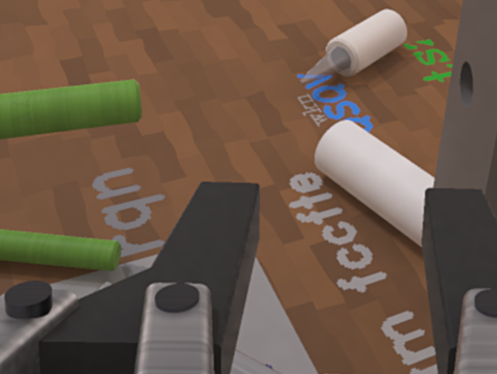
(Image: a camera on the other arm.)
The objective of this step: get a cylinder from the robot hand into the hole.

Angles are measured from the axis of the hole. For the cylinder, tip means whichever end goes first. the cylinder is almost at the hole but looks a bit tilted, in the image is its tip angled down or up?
its tip is angled up.

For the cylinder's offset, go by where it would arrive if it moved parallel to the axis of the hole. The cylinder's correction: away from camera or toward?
Away from the camera.

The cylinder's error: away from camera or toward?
Toward the camera.

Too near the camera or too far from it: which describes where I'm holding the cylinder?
Too near the camera.

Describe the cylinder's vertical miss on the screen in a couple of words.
Too far down

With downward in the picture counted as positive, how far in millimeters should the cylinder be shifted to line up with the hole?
-2 mm

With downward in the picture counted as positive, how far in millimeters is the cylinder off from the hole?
+2 mm

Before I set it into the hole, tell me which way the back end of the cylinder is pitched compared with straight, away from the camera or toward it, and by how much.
Toward the camera by 7.8°

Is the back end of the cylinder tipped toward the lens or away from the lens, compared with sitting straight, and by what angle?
Toward the lens, 7.8°
